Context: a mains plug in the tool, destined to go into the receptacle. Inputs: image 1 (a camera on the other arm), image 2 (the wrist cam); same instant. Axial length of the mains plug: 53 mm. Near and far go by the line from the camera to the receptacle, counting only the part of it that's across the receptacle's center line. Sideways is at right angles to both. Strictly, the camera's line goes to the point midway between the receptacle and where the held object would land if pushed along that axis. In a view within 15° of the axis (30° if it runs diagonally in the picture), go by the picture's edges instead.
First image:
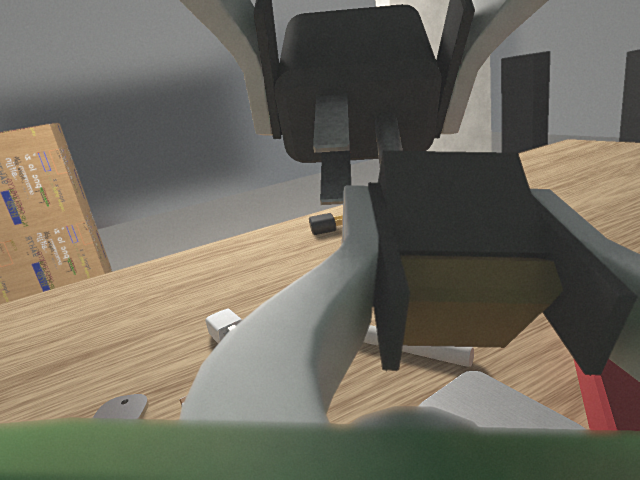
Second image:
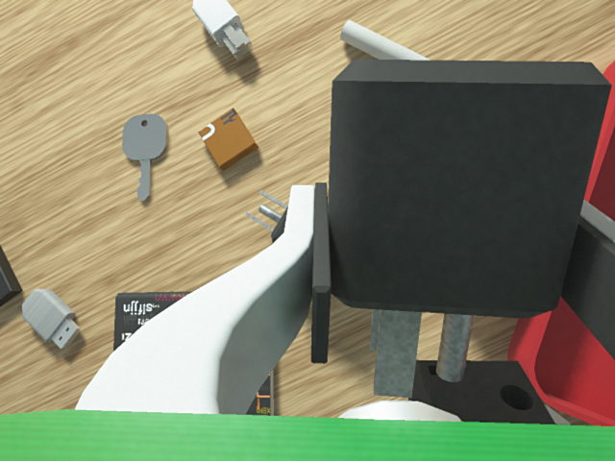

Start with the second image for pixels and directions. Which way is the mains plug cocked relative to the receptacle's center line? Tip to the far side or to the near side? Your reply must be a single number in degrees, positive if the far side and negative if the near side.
-8.2
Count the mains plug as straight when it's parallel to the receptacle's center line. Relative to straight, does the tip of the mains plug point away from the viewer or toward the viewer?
toward
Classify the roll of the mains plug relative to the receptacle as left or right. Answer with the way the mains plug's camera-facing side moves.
left
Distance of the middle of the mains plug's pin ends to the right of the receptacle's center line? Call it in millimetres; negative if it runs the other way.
-12.2
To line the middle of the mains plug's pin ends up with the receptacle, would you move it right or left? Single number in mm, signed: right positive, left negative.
12.2
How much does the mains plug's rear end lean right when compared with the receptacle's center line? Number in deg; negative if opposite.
-4.1
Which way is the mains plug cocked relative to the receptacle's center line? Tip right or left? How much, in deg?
right, 4.1°
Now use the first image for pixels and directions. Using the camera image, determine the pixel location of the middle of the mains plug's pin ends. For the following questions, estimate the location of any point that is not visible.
(361, 176)
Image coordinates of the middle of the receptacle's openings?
(436, 188)
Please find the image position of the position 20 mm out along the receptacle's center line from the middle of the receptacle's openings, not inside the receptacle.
(423, 112)
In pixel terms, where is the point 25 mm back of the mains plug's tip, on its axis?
(356, 105)
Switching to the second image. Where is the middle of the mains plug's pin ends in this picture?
(416, 373)
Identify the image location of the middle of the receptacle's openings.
(484, 396)
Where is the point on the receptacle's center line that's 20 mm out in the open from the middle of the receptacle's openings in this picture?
(511, 312)
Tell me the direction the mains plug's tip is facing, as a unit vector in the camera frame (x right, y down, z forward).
[-0.02, 0.94, 0.33]
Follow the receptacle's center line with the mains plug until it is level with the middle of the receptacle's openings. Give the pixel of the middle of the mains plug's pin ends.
(413, 388)
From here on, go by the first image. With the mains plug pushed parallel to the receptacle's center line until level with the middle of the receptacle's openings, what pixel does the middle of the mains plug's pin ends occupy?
(362, 193)
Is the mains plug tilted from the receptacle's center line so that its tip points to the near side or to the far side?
near side
